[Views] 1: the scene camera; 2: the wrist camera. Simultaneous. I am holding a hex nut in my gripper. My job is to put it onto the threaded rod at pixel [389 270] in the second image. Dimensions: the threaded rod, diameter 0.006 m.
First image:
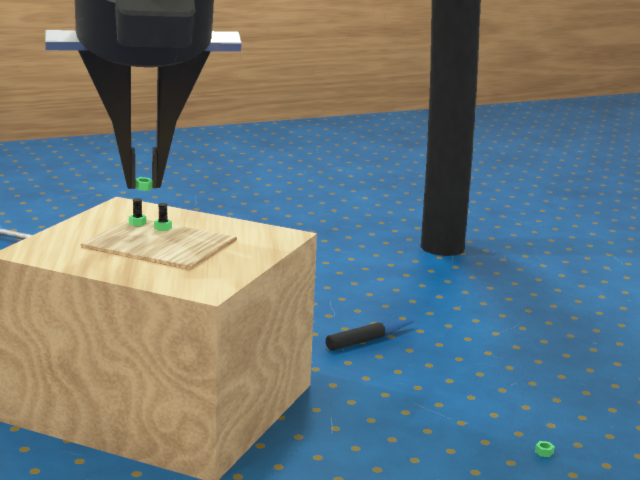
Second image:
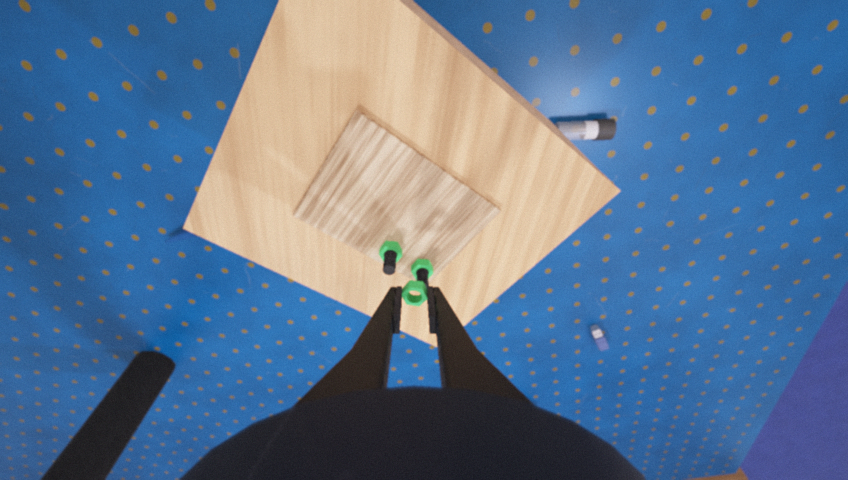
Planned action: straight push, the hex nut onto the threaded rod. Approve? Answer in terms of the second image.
Not yet. Swing the hex nut's rear end 6° to the right and 4° away from the viewer, pivoting on its leading end. Shift the hex nut 11.8 mm to the left and 1.0 mm toward the viewer. Then slide it straight on.
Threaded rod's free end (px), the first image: (162, 204)
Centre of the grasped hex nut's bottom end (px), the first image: (143, 187)
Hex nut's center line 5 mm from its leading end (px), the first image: (144, 180)
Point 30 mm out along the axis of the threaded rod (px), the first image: (162, 157)
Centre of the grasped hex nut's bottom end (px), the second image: (415, 289)
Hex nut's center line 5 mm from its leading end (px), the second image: (414, 296)
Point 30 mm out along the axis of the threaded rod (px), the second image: (384, 322)
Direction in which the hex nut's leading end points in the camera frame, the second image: [0.09, -0.52, 0.85]
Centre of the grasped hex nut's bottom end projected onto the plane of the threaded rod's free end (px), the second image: (415, 273)
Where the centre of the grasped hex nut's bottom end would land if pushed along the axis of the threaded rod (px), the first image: (143, 203)
